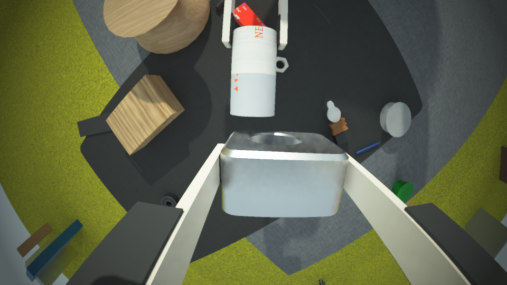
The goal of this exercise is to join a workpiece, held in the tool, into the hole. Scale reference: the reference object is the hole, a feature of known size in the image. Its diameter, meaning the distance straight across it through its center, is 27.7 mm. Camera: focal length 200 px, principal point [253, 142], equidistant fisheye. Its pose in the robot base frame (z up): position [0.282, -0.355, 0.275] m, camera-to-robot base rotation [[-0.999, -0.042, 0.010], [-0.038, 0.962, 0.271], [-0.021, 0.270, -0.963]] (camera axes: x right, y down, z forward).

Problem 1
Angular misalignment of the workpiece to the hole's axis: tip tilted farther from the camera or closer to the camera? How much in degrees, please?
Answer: Closer, 1°
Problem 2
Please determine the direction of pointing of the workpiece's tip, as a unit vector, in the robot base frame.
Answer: [-0.01, 1.00, 0.04]
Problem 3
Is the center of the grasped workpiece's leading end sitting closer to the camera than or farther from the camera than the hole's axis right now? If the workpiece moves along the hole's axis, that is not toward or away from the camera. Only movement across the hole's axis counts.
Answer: Farther
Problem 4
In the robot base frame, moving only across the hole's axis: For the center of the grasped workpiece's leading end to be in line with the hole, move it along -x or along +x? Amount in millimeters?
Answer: -x, 12.9 mm
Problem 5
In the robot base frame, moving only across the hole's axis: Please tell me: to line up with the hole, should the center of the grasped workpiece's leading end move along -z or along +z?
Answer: +z
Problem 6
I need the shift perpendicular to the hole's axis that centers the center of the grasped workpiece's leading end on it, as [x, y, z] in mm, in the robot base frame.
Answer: [-12.9, -0.3, 12.6]
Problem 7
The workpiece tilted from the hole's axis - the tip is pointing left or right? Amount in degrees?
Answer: 0°
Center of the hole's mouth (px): [274, 138]
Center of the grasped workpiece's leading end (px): [252, 114]
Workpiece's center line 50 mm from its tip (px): [255, 32]
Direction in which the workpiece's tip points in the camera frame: [-0.03, 0.97, 0.23]
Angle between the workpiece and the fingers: 1°
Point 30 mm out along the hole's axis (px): [277, 82]
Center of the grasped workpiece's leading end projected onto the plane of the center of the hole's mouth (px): [251, 132]
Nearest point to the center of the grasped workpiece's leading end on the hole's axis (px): [276, 118]
